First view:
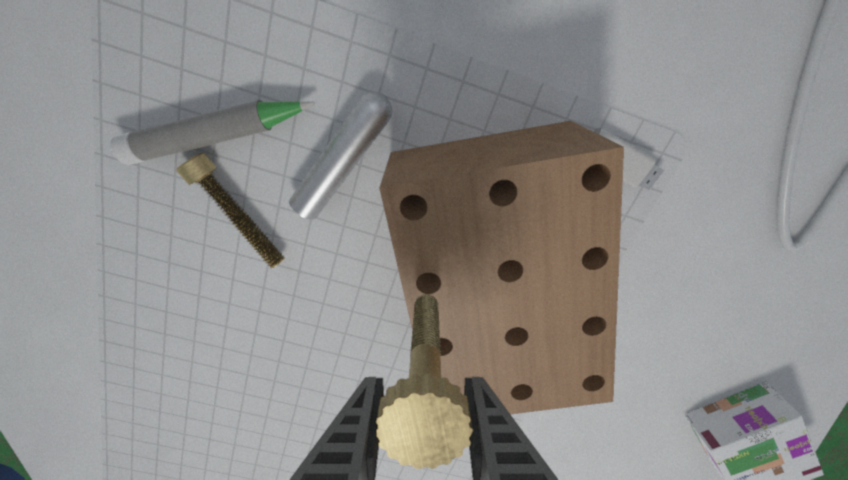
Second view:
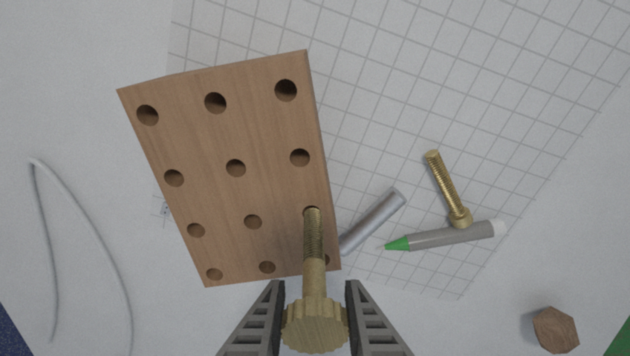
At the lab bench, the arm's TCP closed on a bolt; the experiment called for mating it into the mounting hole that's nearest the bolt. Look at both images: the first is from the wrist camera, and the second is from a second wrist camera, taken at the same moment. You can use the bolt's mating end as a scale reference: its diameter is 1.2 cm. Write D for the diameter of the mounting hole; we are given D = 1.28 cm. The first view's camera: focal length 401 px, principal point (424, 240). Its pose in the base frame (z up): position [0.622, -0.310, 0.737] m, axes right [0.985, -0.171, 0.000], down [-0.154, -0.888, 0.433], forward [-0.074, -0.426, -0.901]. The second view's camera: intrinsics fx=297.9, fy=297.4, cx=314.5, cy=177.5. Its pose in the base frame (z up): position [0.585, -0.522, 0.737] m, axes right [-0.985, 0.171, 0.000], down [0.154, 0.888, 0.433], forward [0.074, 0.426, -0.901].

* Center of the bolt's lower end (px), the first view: (426, 304)
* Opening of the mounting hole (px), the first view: (428, 283)
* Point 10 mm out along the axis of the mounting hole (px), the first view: (428, 294)
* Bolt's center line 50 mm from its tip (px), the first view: (425, 370)
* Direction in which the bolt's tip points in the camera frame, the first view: [0.02, -0.33, 0.94]
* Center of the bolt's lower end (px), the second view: (313, 214)
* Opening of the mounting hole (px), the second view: (311, 213)
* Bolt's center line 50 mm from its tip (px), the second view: (314, 279)
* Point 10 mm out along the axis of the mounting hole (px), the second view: (311, 221)
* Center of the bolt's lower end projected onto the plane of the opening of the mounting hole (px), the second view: (313, 206)
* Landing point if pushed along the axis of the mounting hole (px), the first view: (426, 292)

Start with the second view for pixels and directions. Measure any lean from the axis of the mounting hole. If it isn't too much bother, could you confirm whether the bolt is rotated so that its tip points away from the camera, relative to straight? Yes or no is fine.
No

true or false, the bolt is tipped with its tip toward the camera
true

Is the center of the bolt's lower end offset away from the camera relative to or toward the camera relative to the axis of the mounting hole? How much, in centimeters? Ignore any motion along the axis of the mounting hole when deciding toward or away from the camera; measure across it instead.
Toward, 0.55 cm

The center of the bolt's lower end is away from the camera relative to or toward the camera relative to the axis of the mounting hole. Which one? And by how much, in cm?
Toward, 0.55 cm
